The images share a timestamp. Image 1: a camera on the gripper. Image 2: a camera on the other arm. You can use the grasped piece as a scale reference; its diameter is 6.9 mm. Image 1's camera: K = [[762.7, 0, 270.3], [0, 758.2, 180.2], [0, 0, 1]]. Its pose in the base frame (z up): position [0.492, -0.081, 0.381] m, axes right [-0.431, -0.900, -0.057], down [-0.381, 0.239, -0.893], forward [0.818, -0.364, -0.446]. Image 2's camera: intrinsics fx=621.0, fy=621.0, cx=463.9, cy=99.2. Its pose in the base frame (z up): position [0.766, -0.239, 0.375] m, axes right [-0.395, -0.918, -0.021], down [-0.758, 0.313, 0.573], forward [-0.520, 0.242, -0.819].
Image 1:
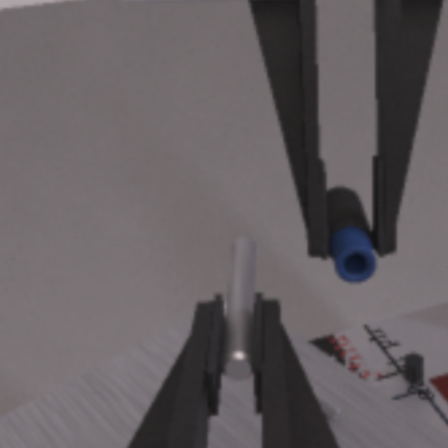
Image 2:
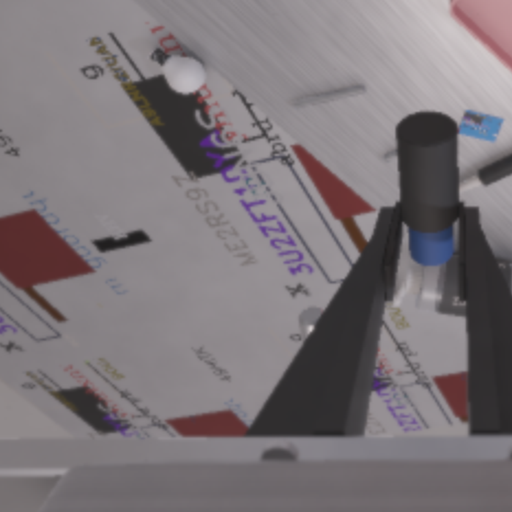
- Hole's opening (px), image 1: [356, 265]
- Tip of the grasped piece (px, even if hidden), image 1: [244, 247]
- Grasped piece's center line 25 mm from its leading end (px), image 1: [241, 293]
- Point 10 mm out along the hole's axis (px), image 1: [361, 283]
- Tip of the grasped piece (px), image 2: [311, 313]
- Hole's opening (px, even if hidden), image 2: [431, 250]
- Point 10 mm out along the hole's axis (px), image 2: [432, 276]
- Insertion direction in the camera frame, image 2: [0.00, -0.85, -0.52]
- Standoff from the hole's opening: 10 mm
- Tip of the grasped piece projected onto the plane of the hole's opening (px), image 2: [306, 287]
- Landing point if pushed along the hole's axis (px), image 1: [244, 231]
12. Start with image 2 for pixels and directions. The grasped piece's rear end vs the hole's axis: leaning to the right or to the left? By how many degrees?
Can't tell exactly from this view: probably between 23° left and 6° right. A closer look or another angle would help.
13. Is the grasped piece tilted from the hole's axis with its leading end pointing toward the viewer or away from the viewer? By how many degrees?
Hard to tell from this view: somewhere between 10° toward and 18° away. I'd look again from closer, or from another side.
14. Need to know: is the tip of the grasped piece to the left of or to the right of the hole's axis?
Left
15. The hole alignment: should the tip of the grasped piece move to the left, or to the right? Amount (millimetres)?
Right, 33 mm
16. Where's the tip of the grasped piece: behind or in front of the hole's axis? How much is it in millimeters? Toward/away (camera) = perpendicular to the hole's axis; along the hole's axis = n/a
In front, 6 mm
